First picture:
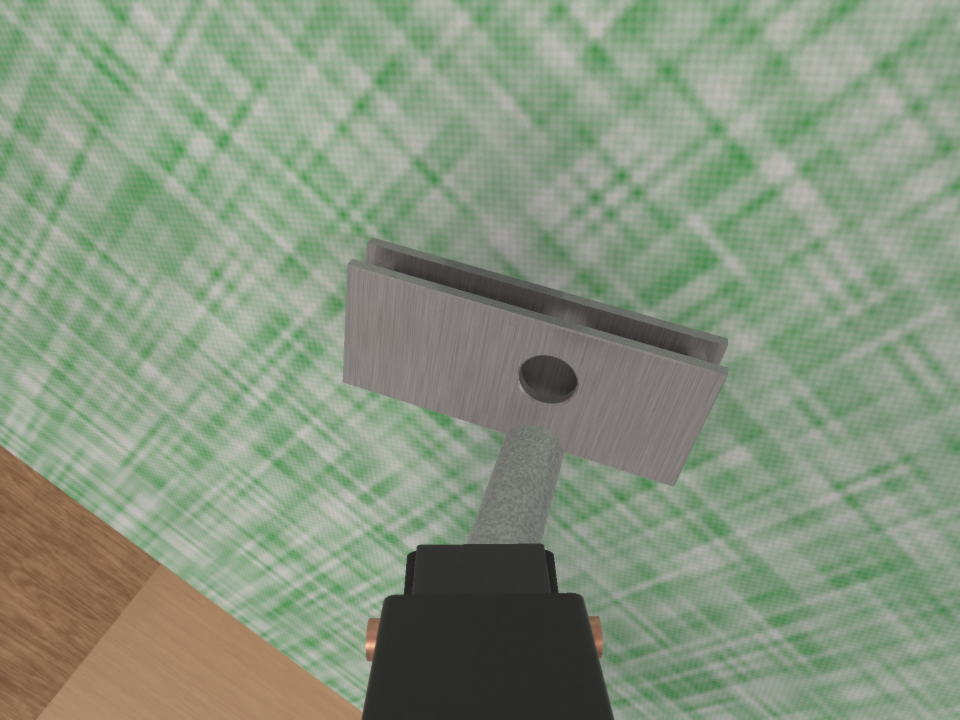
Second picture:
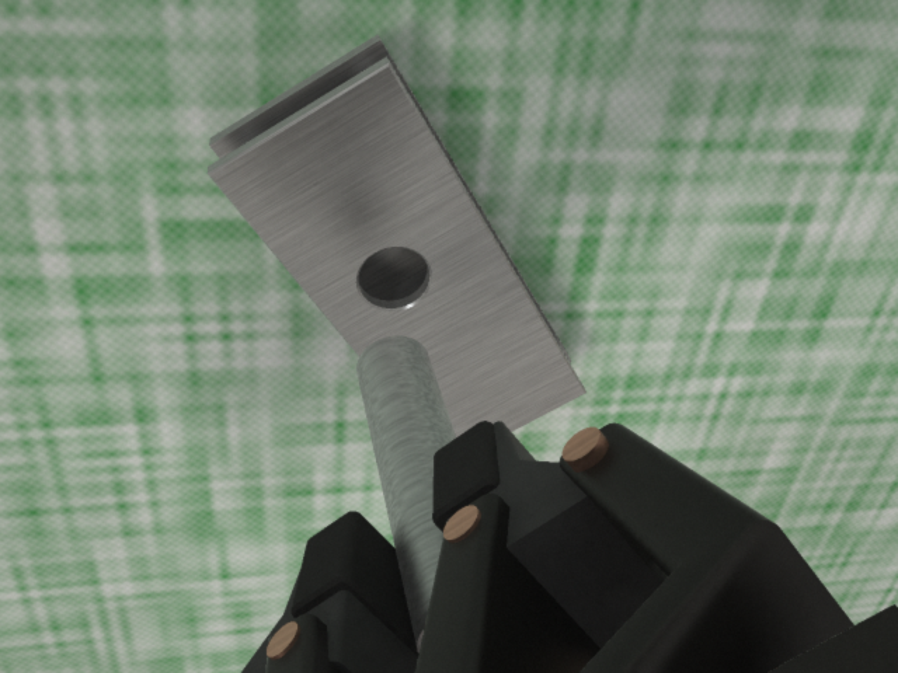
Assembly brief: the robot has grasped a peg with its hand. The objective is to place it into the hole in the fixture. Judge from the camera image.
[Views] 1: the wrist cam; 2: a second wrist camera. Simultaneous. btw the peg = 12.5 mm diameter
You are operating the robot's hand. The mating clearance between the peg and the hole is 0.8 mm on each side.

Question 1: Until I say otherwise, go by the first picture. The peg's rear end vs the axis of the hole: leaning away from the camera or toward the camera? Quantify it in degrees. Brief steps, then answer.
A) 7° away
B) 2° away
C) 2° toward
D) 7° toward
If it were straight, the peg would be seen about 44° from end-on
It's seen about 46° from end-on
Its rear end leans 46 - 44 = 2° away from the camera, so its tip points toward the camera
So: B

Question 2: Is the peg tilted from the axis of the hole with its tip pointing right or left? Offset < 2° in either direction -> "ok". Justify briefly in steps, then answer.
Tip at (533, 448)
20 mm back along its center line: (509, 524)
If it were straight, that would be at (509, 521)
The difference has a component of 1.4 px right
At about 5.59 px/mm, that's 1.4 / 5.59 = 0.3 mm
Its rear end leans asin(0.3 / 20) = 1° that way, so its tip points left
So: ok

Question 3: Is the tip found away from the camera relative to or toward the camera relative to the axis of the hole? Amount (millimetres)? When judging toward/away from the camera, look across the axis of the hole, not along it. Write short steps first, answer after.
The first picture: tip at (533, 448), hole at (547, 381)
The second picture: tip at (393, 366), hole at (394, 279)
Let g be the gap along the axis, d the offset away from the first picture's camera, and s the offset to the right in the first picture
s ≈ 1.8 mm
In the first picture it looks 13.7 mm out along the axis: 0.62 g + 0.78 d - 0.01 s = 13.7
In the second picture it looks -3.8 mm across the axis (right is positive): 0.96 d - 0.28 s = -3.8
Solving: g = 26.4 mm, d = -3.4 mm
So: Toward, 3.4 mm

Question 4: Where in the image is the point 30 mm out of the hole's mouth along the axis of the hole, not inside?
(517, 468)

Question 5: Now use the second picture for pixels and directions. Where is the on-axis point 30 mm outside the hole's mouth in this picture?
(419, 377)

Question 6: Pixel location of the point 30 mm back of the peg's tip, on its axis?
(428, 492)

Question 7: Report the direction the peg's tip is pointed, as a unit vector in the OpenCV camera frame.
[-0.22, -0.57, 0.79]

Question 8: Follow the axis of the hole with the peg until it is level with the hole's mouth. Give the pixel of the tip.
(374, 281)

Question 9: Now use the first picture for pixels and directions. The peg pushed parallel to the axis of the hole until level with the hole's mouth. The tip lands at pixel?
(558, 372)

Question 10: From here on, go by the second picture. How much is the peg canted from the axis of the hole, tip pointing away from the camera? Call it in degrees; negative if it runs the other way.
1
